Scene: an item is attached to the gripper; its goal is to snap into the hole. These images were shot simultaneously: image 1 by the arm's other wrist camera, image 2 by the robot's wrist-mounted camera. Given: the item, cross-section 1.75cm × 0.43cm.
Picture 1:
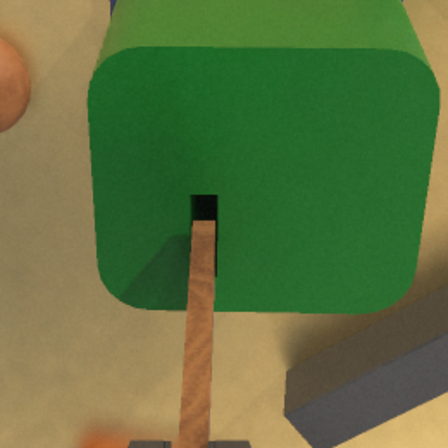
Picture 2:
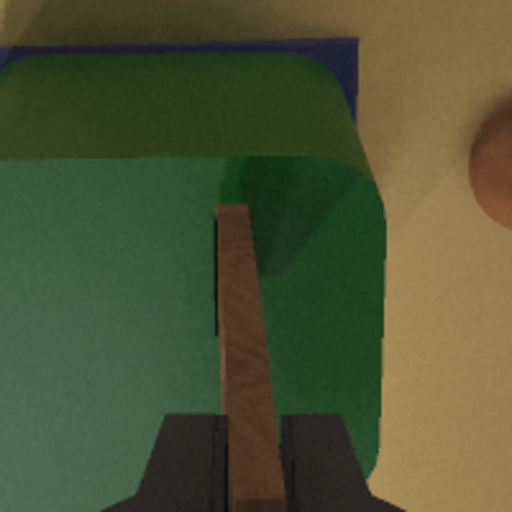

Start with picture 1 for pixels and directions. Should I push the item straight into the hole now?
No. Swing the item's rear end 4° closer to the camera, pivoting on its leading end. Shift the item 3.0 mm closer to the camera. Then push it straight in.
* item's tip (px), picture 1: [203, 257]
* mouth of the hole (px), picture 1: [204, 236]
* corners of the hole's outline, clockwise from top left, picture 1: [190, 194], [218, 194], [216, 277], [190, 276]
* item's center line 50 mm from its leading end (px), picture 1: [195, 434]
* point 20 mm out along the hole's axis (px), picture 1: [201, 290]
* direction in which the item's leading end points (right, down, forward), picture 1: [0.04, -0.62, 0.78]
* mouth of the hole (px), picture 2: [232, 276]
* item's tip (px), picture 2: [232, 264]
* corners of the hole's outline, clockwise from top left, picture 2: [213, 214], [251, 213], [251, 335], [214, 336]
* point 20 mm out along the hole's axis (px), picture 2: [236, 333]
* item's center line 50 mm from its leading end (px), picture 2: [244, 407]
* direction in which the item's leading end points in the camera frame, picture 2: [-0.04, -0.31, 0.95]
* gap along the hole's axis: 3.1 mm
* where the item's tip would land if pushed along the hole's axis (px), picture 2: [232, 256]
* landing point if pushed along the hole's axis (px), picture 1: [204, 250]
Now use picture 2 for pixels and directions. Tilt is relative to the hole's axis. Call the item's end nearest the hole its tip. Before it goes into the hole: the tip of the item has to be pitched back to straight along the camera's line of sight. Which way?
Toward the lens
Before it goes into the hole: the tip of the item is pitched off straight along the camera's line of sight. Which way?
Away from the lens
